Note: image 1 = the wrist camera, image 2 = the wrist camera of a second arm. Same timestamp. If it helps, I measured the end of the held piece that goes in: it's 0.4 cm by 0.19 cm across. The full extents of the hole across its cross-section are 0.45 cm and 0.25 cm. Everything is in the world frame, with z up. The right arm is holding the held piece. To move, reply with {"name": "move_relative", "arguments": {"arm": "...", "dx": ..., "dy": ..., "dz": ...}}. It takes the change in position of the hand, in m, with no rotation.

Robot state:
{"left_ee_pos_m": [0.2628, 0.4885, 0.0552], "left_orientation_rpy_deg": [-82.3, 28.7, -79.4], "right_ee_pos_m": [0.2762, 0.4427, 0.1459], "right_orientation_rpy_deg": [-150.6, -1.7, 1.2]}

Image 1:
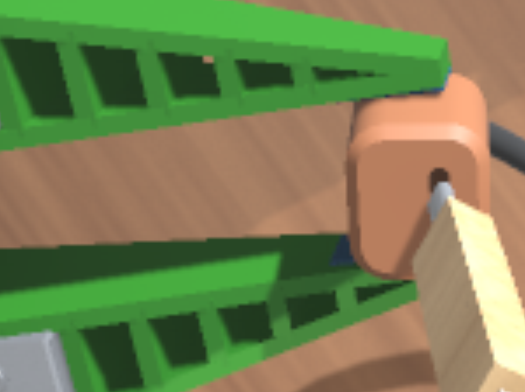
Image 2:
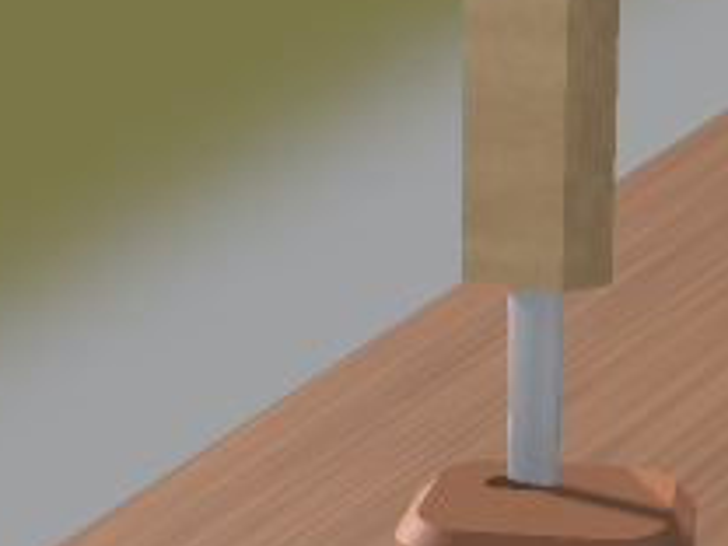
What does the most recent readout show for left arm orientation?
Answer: [-82.3, 28.7, -79.4]

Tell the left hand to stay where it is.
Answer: {"name": "move_relative", "arguments": {"arm": "left", "dx": 0.0000, "dy": 0.0000, "dz": 0.0000}}
